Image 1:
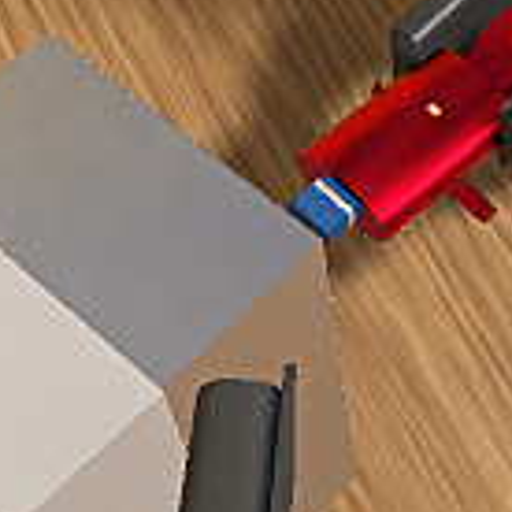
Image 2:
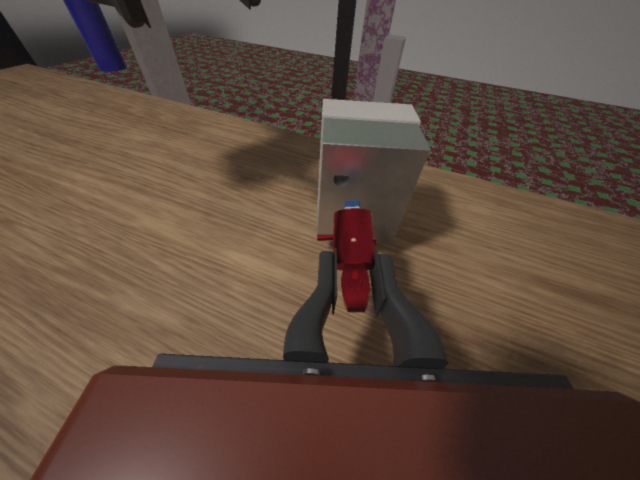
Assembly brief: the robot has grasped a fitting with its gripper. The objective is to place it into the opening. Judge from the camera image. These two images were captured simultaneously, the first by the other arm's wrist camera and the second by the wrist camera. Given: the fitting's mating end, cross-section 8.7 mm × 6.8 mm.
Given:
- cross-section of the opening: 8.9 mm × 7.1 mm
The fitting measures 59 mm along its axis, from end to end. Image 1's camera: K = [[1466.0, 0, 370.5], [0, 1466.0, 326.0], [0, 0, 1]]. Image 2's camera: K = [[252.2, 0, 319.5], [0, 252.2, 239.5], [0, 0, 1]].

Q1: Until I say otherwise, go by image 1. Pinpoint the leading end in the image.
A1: (306, 225)
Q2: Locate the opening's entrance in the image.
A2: (277, 274)
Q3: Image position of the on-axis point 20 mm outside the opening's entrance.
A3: (373, 187)
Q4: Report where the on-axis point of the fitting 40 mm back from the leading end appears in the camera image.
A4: (480, 86)
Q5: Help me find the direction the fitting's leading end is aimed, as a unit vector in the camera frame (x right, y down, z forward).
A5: [-0.68, 0.59, -0.43]
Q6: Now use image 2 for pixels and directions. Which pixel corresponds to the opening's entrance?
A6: (341, 179)
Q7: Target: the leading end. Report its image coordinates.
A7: (351, 203)
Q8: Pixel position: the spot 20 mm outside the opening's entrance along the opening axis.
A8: (342, 203)
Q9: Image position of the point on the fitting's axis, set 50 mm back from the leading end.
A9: (355, 288)
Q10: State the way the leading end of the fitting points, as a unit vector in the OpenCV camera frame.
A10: [0.04, -0.81, 0.58]
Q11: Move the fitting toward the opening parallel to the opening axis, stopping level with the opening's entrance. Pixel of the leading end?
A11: (351, 190)
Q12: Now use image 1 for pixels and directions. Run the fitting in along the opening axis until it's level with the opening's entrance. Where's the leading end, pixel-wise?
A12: (252, 274)
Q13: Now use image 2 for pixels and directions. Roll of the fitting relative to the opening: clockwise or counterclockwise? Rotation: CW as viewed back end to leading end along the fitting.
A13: counterclockwise
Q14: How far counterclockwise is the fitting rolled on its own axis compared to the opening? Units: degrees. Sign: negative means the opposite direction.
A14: 9
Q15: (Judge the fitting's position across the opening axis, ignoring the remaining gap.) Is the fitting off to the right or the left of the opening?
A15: It's off to the right.
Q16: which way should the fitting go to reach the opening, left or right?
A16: left
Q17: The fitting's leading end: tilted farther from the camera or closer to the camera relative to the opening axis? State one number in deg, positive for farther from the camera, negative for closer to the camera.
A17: -6
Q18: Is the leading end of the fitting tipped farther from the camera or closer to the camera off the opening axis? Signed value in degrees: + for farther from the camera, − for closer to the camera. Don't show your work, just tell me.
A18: -6
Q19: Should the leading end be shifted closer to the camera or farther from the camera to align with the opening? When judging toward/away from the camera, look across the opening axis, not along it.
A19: closer
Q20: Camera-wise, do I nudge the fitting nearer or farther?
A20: nearer
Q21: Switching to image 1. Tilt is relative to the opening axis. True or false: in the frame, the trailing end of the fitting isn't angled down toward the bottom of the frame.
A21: False
